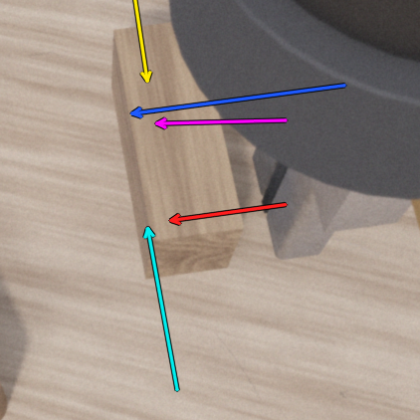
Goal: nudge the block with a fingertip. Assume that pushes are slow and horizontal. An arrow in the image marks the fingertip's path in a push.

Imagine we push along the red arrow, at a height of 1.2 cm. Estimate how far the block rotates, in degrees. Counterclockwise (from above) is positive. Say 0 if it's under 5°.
-30
